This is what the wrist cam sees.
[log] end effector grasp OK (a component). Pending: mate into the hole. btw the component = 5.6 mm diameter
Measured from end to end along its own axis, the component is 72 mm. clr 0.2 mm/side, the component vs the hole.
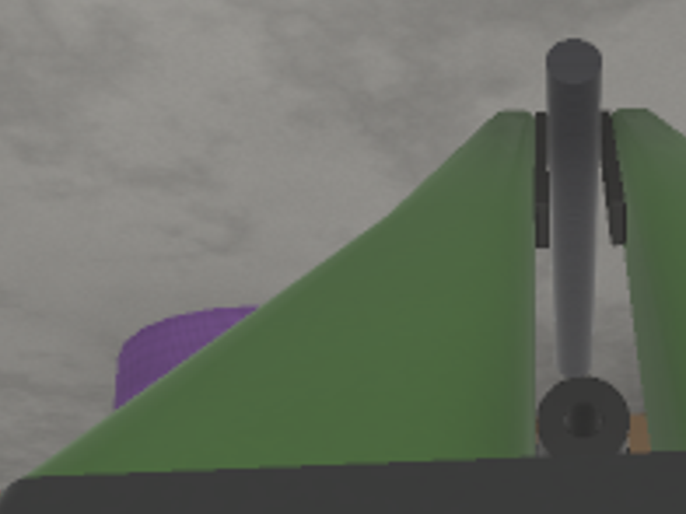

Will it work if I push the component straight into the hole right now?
Not yet. Move the component 1.7 mm right and 1.5 mm to the far side. Then guide it straight in.
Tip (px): (574, 360)
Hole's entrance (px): (583, 419)
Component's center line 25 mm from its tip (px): (574, 282)
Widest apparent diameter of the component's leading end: 38 px
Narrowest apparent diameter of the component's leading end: 35 px
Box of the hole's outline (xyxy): [565, 402, 601, 436]
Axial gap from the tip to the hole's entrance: 27.7 mm
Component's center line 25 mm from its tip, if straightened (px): (575, 282)
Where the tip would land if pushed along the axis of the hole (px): (573, 428)
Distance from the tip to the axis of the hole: 2.3 mm
